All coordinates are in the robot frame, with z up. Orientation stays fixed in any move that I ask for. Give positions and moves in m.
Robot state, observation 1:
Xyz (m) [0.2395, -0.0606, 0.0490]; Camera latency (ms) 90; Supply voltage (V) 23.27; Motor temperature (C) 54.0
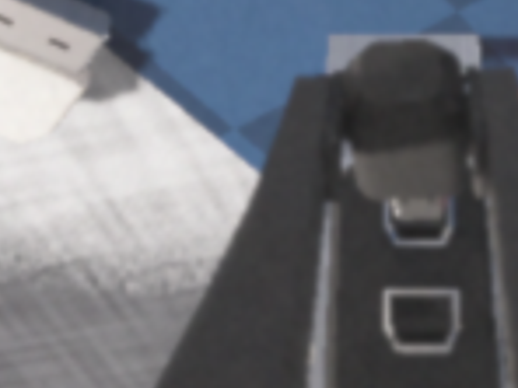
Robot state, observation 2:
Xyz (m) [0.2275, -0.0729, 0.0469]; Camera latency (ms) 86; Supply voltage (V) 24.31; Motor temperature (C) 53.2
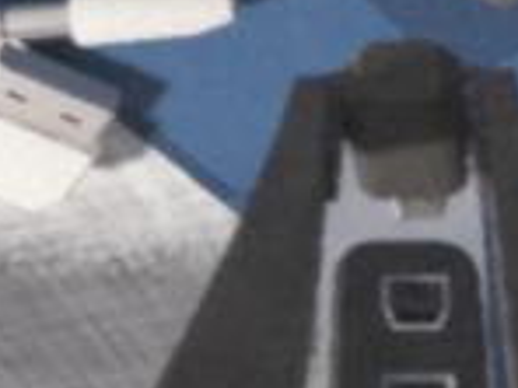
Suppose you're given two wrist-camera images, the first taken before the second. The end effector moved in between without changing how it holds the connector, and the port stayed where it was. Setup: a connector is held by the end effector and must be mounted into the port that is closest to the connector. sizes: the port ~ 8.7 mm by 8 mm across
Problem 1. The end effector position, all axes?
[0.2275, -0.0729, 0.0469]
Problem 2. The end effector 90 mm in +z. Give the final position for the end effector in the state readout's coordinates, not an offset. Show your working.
Now at [0.2275, -0.0729, 0.0469]
Move by [0.0000, 0.0000, 0.0900]
x: 0.2275 + 0.0000 = 0.2275
y: -0.0729 + 0.0000 = -0.0729
z: 0.0469 + 0.0900 = 0.1369
So: [0.2275, -0.0729, 0.1369]
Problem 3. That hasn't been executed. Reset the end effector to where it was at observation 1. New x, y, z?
[0.2395, -0.0606, 0.0490]
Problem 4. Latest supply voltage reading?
24.31 V
